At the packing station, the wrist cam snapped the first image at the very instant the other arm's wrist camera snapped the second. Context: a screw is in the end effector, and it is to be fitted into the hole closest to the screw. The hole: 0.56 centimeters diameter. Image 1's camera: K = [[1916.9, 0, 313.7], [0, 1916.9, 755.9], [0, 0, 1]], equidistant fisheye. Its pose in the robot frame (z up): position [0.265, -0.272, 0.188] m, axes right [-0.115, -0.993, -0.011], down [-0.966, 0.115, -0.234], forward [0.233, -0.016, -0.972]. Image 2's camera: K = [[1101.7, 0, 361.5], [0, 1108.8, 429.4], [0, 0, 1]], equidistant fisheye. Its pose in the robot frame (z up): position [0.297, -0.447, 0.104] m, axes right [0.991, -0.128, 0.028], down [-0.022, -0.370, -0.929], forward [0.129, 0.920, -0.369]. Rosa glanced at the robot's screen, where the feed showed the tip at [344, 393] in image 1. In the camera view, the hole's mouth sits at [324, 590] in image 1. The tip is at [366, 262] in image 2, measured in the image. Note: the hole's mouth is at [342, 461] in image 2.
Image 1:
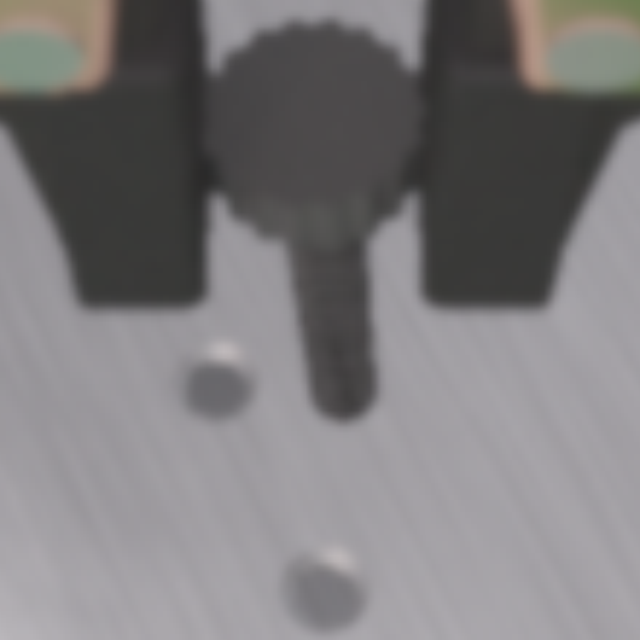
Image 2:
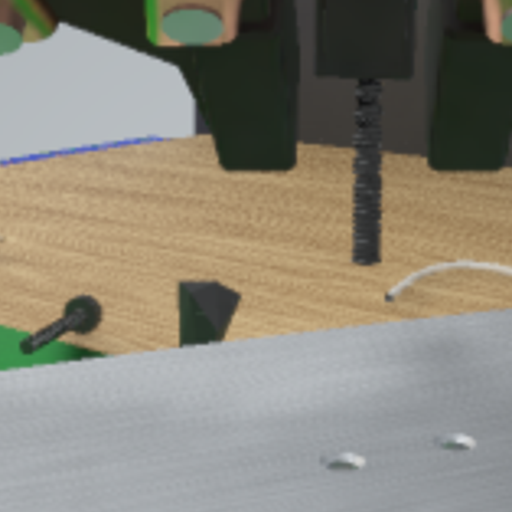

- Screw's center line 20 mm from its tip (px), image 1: [329, 262]
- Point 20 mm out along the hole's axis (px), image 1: [323, 507]
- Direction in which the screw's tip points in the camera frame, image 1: [0.06, 0.22, 0.97]
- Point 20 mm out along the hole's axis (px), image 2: [344, 347]
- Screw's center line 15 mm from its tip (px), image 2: [367, 167]
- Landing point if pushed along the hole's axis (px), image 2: [360, 465]
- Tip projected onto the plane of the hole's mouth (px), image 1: [342, 556]
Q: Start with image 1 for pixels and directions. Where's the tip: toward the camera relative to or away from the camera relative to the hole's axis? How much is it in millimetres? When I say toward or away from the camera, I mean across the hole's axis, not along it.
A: 3 mm away
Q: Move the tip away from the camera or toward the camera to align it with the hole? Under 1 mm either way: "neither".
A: Toward
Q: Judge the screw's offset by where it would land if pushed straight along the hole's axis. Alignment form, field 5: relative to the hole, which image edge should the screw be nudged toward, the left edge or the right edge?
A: Left edge
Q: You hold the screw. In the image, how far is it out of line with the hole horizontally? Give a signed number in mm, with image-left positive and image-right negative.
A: -2 mm
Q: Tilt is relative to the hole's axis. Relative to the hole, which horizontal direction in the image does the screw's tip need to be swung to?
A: Left
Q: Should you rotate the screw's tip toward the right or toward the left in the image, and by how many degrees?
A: Toward the left, 3°
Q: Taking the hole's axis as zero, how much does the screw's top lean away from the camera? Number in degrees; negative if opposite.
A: -1
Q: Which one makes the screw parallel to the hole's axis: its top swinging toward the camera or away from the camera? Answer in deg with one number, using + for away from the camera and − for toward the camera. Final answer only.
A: +1
